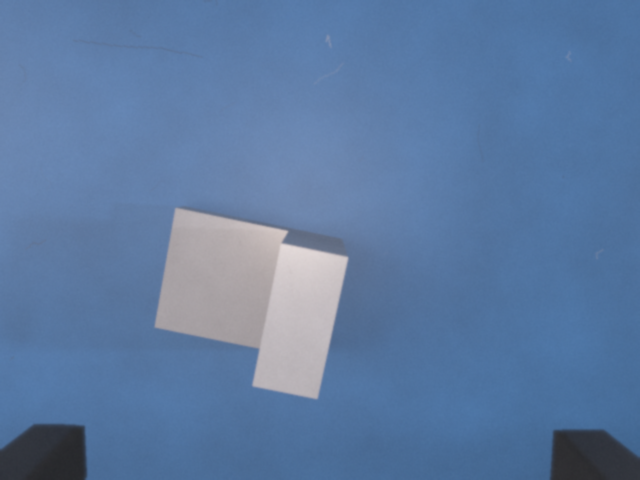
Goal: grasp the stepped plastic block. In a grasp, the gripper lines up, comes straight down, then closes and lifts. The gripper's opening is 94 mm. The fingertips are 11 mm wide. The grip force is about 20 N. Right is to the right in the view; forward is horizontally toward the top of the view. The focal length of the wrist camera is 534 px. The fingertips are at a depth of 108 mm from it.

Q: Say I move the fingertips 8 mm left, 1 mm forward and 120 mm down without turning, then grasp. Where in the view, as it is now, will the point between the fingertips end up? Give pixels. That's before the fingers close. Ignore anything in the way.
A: (301, 305)

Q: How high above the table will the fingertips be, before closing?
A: 36 mm

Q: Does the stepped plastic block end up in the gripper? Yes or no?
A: Yes

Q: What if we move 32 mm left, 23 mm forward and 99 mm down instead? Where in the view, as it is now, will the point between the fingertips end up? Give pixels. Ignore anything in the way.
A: (236, 260)

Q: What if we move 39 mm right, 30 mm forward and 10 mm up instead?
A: (537, 323)
